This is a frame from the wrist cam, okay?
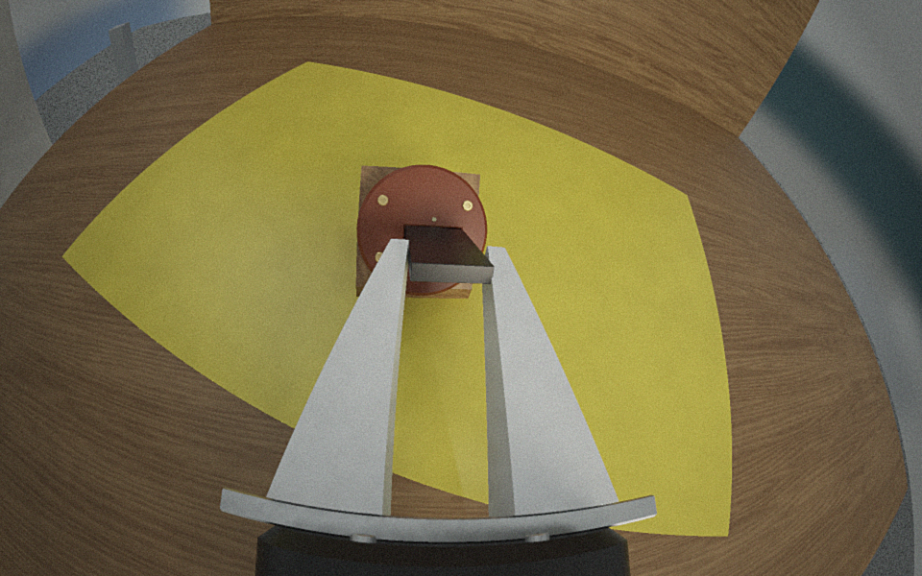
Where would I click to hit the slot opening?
(433, 233)

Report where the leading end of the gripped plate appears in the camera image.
(434, 234)

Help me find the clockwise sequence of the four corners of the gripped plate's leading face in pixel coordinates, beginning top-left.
(406, 226), (462, 229), (461, 242), (405, 239)

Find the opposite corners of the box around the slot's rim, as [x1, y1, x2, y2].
[403, 224, 461, 242]

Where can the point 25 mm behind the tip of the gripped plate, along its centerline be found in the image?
(440, 248)

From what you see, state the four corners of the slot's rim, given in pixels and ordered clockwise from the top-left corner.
(404, 224), (461, 228), (460, 242), (403, 240)

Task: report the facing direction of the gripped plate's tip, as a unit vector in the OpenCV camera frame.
[-0.18, -0.36, 0.92]

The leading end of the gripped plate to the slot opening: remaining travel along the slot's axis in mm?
Unclear from nearly end-on: roughly 0 to 6 mm. A look from the side would help.

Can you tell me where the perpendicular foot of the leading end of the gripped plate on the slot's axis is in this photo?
(434, 234)

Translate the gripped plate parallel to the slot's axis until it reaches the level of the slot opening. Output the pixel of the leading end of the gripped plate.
(433, 233)

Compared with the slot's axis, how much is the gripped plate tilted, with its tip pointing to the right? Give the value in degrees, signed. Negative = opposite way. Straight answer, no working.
+2.8

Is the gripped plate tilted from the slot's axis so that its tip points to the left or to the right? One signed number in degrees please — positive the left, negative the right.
-2.8

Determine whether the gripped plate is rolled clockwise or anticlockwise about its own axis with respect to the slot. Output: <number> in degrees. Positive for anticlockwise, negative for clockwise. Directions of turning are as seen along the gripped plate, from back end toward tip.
0.0

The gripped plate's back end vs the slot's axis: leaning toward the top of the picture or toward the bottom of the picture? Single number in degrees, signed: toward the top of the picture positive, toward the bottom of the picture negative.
-9.7

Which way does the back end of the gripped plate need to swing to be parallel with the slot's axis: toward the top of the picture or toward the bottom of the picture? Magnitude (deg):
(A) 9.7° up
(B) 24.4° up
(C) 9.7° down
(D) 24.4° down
A
